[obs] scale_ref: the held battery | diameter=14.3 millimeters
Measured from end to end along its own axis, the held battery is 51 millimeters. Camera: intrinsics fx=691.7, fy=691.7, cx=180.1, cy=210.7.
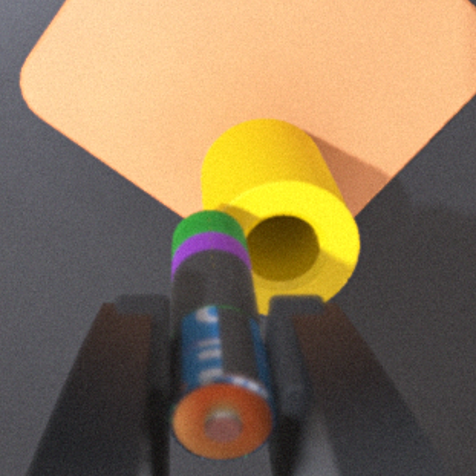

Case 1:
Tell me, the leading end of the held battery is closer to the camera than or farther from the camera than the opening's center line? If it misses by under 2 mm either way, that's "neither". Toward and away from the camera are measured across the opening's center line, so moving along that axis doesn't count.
Closer
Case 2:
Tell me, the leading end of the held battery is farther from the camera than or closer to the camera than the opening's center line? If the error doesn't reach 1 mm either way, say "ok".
Closer
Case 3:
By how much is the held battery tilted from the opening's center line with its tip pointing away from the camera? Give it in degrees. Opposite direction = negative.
0
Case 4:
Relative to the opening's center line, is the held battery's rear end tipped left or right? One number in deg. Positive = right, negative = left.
0
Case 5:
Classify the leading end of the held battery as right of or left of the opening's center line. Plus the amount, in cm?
1.4 cm left
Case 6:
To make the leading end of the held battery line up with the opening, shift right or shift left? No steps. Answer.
Right
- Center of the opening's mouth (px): x=282, y=252
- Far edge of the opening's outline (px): x=287, y=284
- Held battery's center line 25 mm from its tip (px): x=214, y=314
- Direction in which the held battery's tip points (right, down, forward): [0.00, -0.43, 0.90]
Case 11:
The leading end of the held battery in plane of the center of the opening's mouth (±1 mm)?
No
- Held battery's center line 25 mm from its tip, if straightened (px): x=214, y=314
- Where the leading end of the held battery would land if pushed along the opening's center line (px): x=207, y=226
